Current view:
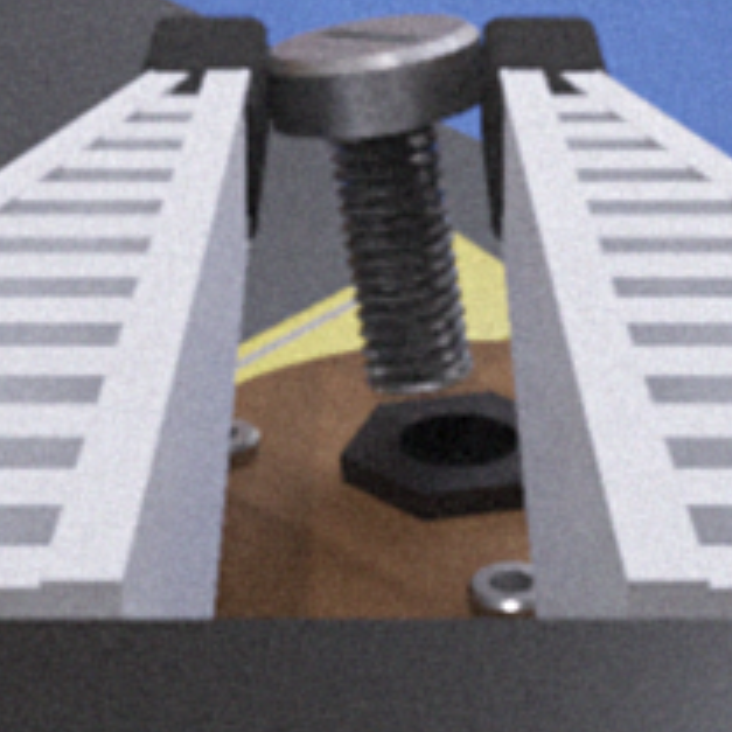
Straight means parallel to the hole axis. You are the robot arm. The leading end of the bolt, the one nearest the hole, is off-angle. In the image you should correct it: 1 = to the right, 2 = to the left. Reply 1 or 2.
2
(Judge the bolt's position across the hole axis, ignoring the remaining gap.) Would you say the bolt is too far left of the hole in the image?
Yes
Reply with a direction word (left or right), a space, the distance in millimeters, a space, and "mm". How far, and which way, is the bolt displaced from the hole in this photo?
left 3 mm
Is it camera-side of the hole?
No.
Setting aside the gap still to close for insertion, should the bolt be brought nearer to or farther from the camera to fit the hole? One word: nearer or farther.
nearer
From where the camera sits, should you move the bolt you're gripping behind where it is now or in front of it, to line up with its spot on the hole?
In front
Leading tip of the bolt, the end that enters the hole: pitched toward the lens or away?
Toward the lens
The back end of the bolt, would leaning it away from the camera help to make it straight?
No
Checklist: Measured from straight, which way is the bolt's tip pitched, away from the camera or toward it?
The tip is pitched 5° toward the camera.
